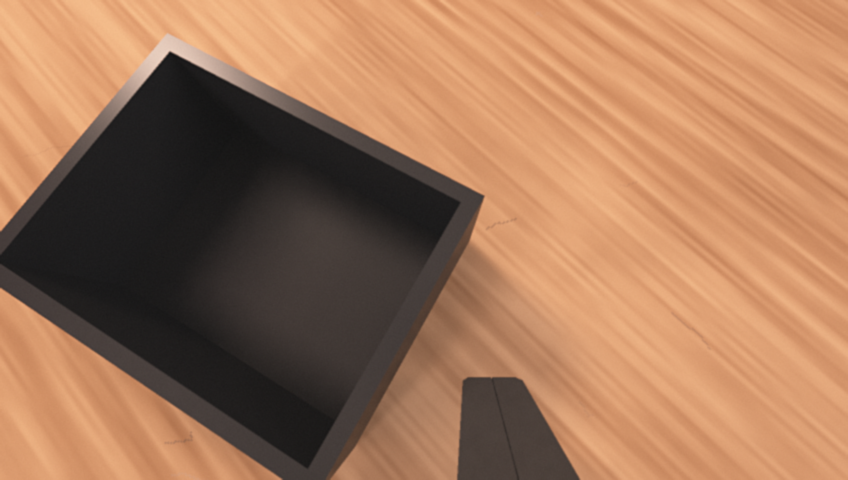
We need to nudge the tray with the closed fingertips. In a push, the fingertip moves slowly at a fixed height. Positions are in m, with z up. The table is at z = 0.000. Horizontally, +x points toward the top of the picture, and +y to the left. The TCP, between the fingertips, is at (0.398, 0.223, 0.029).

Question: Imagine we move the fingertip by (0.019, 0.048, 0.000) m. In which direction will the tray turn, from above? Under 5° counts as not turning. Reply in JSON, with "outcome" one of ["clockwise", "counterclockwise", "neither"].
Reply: {"outcome": "clockwise"}

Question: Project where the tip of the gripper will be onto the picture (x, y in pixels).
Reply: (292, 302)
